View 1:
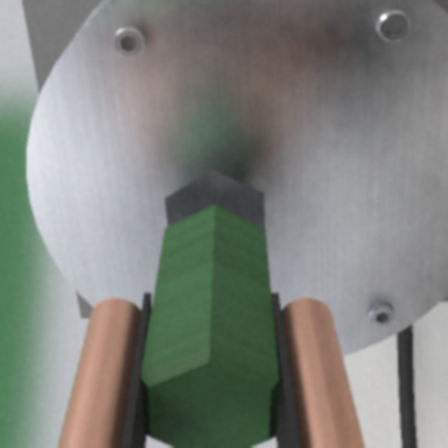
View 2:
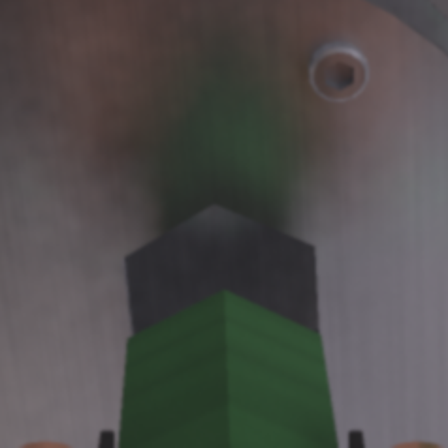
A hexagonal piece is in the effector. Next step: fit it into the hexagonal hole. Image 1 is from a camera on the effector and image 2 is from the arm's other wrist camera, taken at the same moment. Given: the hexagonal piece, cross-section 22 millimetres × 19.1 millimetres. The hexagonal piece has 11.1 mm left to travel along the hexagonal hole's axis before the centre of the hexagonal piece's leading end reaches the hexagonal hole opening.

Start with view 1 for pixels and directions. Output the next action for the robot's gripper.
Turn the hexagonal piece 4 degrees counterclockwise, as seen from its tail end. Shift the hexagonal piece 1 mm away from the camera. Then slide it straight in.
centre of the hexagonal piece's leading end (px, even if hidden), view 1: (215, 249)
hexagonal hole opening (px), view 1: (216, 219)
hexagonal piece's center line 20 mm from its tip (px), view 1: (212, 327)
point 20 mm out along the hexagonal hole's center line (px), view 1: (215, 285)
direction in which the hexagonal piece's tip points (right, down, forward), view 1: [0.03, -0.36, 0.93]
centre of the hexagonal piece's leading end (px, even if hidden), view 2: (224, 374)
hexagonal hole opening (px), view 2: (222, 299)
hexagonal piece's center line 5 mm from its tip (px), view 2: (225, 408)
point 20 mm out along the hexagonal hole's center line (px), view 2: (223, 427)
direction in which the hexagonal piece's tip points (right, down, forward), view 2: [-0.03, -0.36, 0.93]
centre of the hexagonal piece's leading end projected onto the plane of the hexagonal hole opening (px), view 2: (223, 307)
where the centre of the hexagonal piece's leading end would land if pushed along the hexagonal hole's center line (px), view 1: (215, 215)
